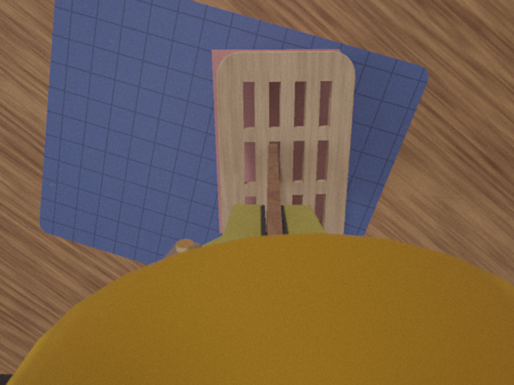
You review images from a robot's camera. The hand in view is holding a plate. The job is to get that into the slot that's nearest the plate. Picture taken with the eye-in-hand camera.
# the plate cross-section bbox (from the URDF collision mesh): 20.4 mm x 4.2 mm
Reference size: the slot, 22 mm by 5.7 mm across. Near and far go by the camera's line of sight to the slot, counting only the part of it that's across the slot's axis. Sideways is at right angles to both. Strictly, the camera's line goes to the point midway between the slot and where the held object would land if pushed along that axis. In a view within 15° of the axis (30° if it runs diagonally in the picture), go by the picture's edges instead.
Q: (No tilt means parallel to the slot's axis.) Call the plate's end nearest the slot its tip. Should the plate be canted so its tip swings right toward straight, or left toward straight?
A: Left
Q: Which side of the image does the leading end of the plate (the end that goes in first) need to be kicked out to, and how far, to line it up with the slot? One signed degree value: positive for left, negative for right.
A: 8°
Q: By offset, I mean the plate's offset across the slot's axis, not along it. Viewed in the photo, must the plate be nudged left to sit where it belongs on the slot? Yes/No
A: No
